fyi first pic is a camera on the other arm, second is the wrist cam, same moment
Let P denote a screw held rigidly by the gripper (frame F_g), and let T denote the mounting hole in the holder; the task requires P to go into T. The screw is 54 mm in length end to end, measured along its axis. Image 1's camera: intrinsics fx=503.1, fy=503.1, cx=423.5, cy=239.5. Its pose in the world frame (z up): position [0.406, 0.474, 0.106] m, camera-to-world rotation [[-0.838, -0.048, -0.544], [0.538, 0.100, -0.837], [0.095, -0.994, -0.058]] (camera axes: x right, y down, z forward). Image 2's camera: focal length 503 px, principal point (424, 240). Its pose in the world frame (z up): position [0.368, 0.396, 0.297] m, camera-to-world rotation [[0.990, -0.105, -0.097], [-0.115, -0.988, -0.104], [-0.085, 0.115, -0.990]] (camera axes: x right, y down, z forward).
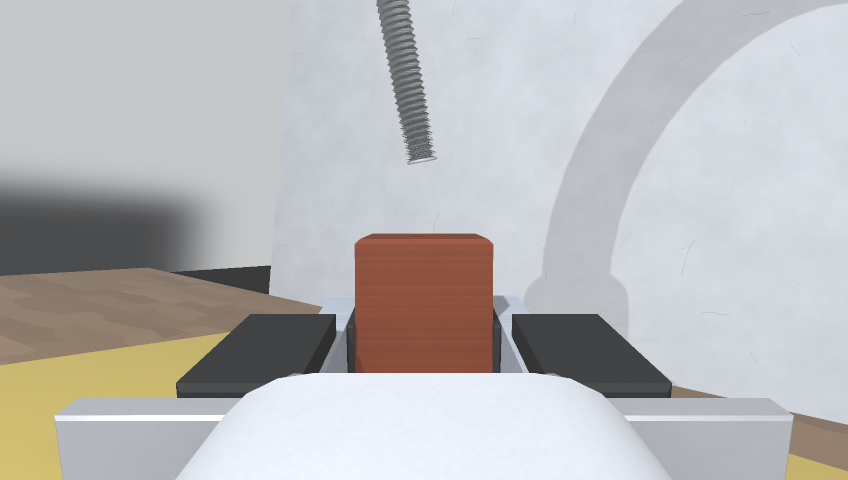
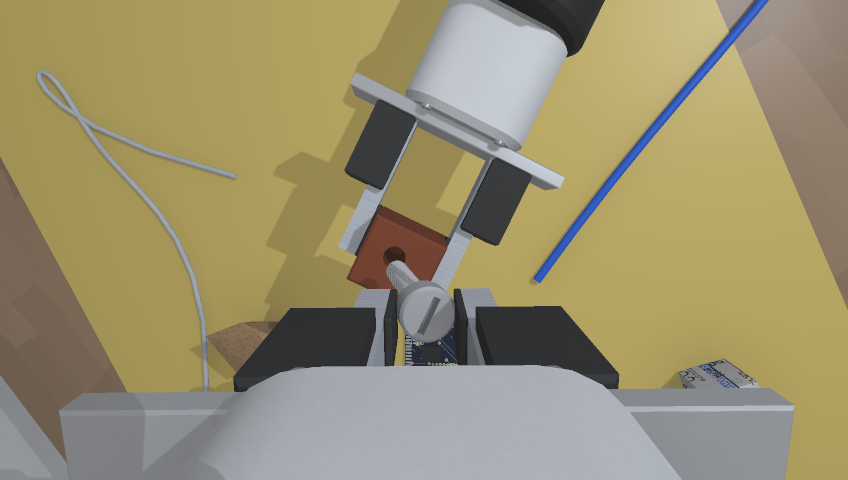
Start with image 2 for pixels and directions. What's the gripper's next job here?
Tilt the screw's back end 12° left, pivoting on its tip. Shift the screw 2 mm left and 1 mm up in the image. Then push it straight in.
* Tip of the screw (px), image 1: (422, 162)
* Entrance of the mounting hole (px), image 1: (431, 236)
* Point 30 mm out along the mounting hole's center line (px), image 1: (431, 115)
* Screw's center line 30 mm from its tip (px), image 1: (399, 38)
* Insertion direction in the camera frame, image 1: [0.00, 1.00, 0.06]
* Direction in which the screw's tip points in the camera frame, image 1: [0.19, 0.97, 0.14]
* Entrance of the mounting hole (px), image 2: (394, 257)
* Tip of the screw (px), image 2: (396, 270)
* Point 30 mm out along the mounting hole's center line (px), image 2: (389, 274)
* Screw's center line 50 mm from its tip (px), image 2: (425, 310)
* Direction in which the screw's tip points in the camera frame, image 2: [-0.21, -0.16, 0.97]
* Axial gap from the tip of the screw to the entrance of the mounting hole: 18 mm
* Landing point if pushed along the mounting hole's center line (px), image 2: (399, 260)
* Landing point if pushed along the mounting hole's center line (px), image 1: (422, 236)
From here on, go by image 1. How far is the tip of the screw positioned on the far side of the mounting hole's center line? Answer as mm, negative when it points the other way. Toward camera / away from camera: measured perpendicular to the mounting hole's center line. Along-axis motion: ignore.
0
